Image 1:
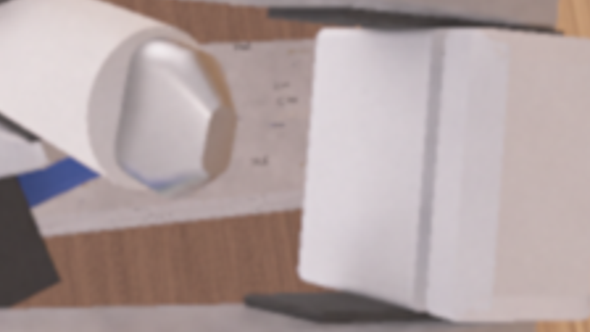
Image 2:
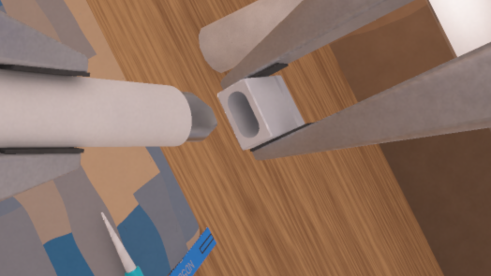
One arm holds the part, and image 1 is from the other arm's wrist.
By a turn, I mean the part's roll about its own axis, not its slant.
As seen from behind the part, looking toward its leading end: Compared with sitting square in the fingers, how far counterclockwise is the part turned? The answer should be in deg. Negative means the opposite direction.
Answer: 31.3

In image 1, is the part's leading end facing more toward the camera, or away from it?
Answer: Toward

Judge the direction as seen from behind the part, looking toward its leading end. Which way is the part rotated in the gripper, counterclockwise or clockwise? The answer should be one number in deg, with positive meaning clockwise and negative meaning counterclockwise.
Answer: -31.3

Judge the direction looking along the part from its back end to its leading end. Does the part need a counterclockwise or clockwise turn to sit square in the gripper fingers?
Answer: Clockwise

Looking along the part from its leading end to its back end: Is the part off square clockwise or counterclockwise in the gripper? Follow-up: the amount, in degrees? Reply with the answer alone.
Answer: 31.3° clockwise
